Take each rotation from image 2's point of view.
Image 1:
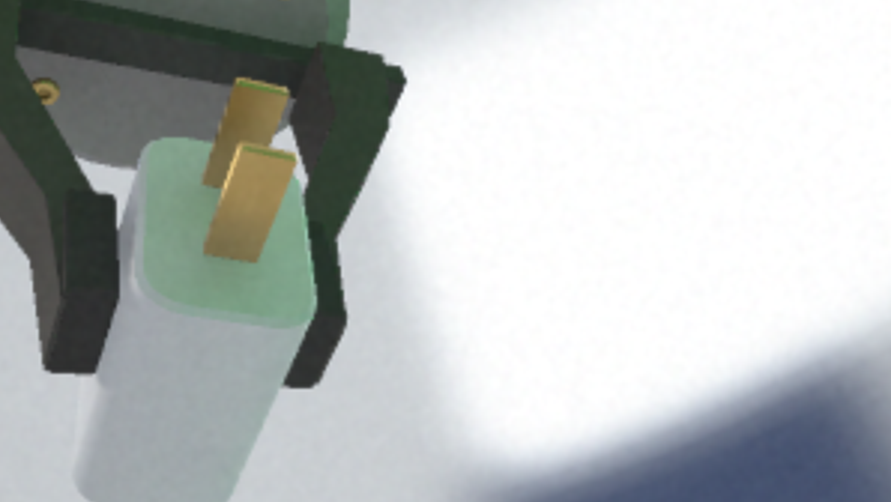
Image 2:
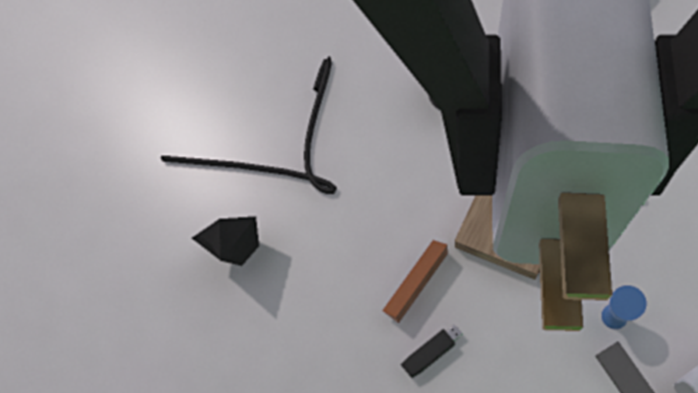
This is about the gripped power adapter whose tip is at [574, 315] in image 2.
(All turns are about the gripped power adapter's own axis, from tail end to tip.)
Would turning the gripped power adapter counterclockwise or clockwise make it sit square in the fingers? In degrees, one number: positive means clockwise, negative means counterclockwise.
-5
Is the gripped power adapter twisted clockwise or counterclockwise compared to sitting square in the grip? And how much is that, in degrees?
clockwise, 5 deg
